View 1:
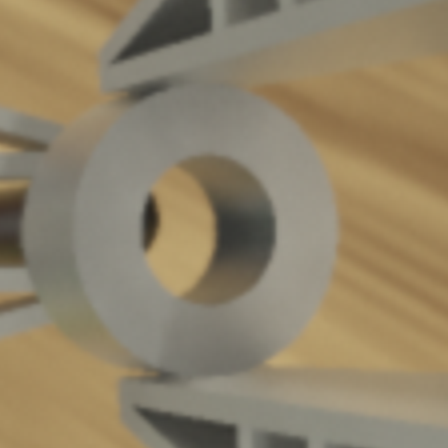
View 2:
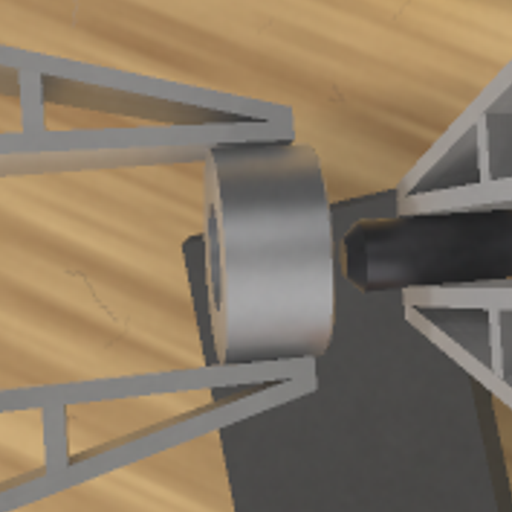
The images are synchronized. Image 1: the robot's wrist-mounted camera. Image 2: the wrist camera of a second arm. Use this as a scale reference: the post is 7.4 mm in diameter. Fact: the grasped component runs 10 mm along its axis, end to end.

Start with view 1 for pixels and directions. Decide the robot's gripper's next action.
It's lined up and straight, so push it straight on.
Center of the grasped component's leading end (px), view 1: (151, 231)
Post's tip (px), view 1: (126, 218)
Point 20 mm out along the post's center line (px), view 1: (243, 208)
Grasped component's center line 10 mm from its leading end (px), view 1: (208, 229)
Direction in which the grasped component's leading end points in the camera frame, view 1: [-0.47, 0.05, 0.88]
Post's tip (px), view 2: (343, 257)
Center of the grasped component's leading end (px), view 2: (316, 249)
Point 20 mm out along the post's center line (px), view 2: (141, 276)
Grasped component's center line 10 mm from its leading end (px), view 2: (217, 256)
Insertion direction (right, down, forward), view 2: [0.95, -0.07, 0.31]
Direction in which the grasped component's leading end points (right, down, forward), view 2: [0.95, -0.05, 0.31]
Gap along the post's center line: 2.6 mm
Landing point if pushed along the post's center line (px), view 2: (340, 247)
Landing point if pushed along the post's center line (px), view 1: (137, 232)
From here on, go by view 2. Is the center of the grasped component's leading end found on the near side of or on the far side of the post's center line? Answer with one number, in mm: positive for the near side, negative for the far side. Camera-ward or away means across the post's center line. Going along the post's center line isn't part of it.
-1.0
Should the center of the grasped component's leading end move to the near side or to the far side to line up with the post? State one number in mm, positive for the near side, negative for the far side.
1.0
